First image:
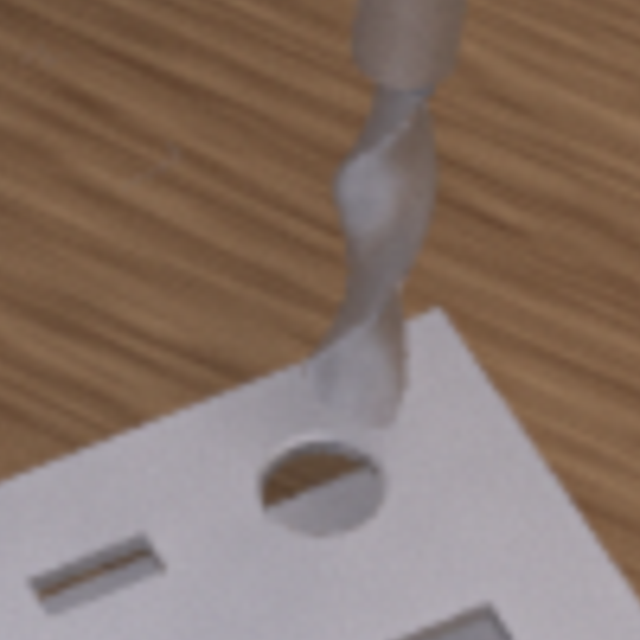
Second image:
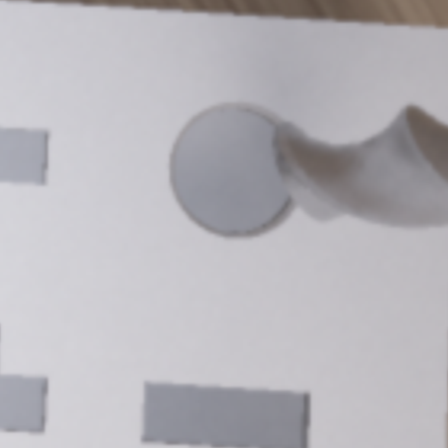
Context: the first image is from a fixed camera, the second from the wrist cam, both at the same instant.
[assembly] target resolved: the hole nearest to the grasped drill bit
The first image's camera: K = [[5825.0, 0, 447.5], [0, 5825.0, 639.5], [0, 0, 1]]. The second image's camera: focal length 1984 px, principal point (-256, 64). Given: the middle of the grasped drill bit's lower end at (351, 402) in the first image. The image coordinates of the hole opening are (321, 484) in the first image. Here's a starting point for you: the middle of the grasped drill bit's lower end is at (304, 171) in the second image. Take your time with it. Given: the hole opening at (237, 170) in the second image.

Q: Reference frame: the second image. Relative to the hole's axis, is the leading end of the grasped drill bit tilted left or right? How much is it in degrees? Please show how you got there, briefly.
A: Leading end at (304, 171)
20 mm back along its center line: (405, 166)
If it were straight, that would be at (370, 166)
The difference has a component of 35.1 px right
At about 12.44 px/mm, that's 35.1 / 12.44 = 2.8 mm
Its rear end leans asin(2.8 / 20) = 8° that way, so its leading end points left
Answer: left, 8°
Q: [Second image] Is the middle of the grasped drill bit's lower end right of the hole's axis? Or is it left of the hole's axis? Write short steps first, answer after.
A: Leading end at (304, 171), hole at (237, 170)
Gap along the axis ≈ 11.0 mm
Pushed straight in, it lands at (273, 174)
Its miss has a component of 35.7 px right
Scale that way ≈ 10.42 px/mm
Offset = 35.7 / 10.42 = 3.4 mm
Answer: right
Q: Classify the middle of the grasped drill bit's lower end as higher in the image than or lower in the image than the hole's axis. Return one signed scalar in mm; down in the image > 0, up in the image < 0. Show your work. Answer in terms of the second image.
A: Leading end at (304, 171), hole at (237, 170)
Gap along the axis ≈ 11.0 mm
Pushed straight in, it lands at (273, 174)
Its miss has a component of 4.4 px down in the image
Scale that way ≈ 10.4 px/mm
Offset = 4.4 / 10.4 = 0.4 mm
Answer: 0.4
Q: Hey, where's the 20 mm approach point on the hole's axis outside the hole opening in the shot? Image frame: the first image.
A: (316, 354)
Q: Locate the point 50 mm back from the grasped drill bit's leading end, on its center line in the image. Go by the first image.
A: (407, 28)
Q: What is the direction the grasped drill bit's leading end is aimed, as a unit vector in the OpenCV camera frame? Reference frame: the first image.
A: [-0.12, 0.66, 0.75]
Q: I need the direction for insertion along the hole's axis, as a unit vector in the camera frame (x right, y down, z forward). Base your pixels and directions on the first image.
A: [0.01, 0.60, 0.80]
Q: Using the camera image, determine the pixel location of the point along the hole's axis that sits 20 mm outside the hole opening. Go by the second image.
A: (292, 164)
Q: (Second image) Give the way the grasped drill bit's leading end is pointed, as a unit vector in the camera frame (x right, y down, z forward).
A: [-0.13, 0.08, 0.99]
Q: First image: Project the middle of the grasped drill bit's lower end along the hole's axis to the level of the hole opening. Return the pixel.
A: (353, 473)
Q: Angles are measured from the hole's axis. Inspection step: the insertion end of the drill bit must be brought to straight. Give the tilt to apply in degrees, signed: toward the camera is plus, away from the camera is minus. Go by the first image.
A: -4°
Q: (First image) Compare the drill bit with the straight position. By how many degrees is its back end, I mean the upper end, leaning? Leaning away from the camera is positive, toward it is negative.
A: +4°
